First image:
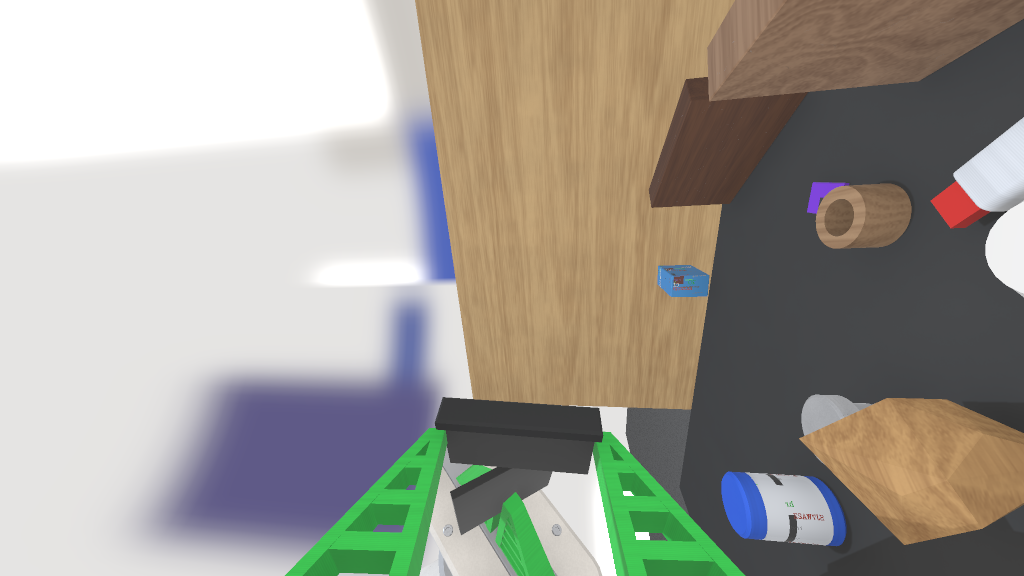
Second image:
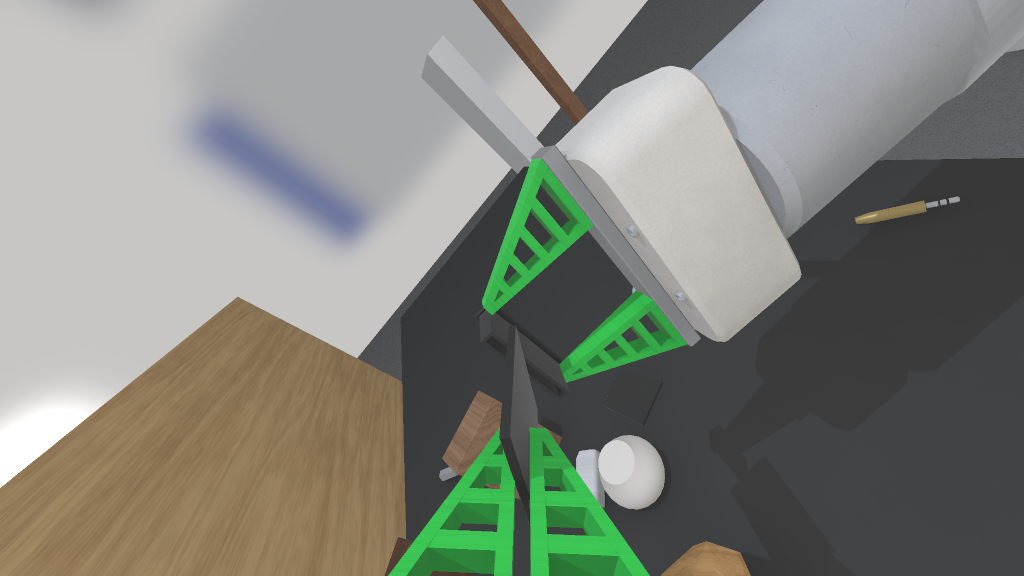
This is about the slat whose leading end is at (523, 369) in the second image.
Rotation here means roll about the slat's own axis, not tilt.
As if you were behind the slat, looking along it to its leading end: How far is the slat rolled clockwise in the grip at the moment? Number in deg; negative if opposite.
-12
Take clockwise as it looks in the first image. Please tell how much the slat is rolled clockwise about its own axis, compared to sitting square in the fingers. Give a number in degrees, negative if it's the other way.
+12
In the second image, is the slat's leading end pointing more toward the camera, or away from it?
Away
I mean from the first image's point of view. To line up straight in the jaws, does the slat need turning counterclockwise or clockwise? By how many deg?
Counterclockwise, 12°
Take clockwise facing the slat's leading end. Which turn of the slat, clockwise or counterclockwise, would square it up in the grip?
Counterclockwise
